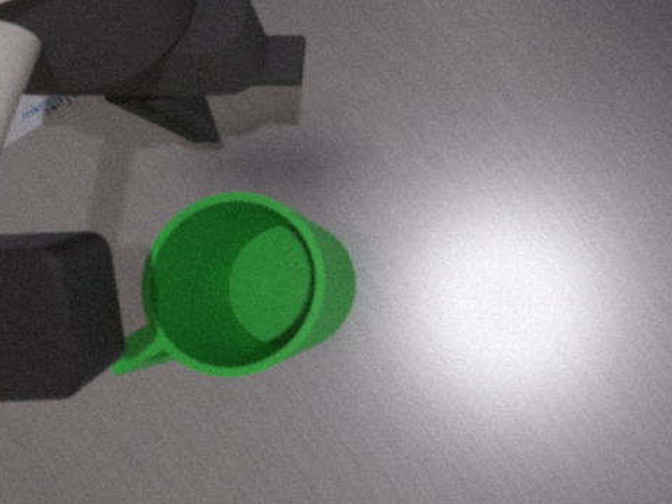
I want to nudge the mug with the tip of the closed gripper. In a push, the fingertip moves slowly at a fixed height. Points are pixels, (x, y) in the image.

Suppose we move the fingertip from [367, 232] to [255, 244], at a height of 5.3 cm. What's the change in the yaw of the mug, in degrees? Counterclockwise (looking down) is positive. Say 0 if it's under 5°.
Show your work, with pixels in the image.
In the image, it goes mostly left.
The center of mass is at [258, 290]. Projected to the push's height, it's at [246, 290].
The push's line passes above the center of mass.
Pushing left, above the center of mass, turns it counterclockwise.
Answer: 31
